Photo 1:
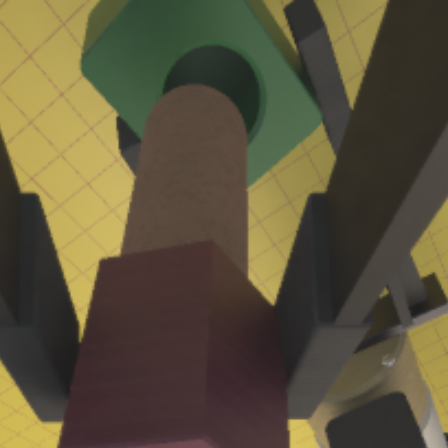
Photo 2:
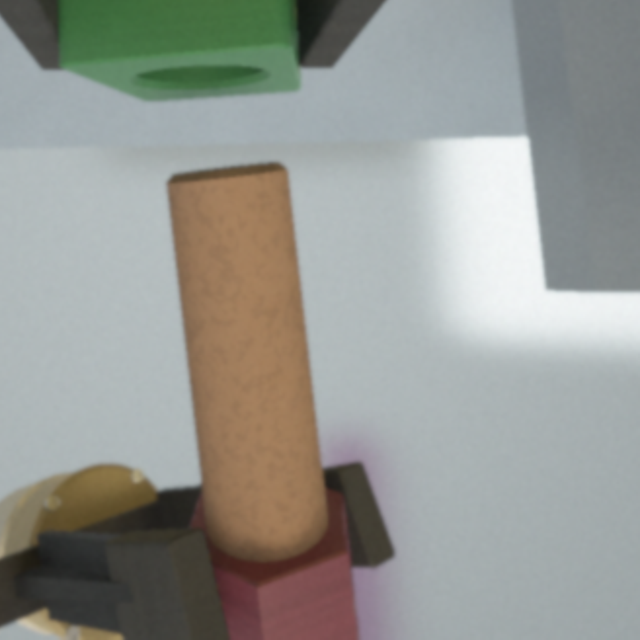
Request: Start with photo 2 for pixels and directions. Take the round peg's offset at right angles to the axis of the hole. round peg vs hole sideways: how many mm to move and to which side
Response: 4.6 mm, left
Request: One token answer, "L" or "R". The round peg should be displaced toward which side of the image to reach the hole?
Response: L
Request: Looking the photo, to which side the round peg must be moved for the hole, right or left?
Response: Left
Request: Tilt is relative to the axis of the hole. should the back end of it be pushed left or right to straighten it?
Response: left
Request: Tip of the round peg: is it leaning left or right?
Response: Left.
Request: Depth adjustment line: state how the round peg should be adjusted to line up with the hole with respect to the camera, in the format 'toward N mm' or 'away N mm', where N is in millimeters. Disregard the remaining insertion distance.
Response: toward 2.1 mm
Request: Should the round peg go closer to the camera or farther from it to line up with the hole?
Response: Closer
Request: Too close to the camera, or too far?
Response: Too far.
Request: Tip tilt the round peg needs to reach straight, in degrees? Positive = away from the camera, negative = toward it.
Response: +2°
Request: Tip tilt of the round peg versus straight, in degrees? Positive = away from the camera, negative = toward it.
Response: -2°
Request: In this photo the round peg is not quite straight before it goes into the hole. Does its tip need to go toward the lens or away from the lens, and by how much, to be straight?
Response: Away from the lens, 2°
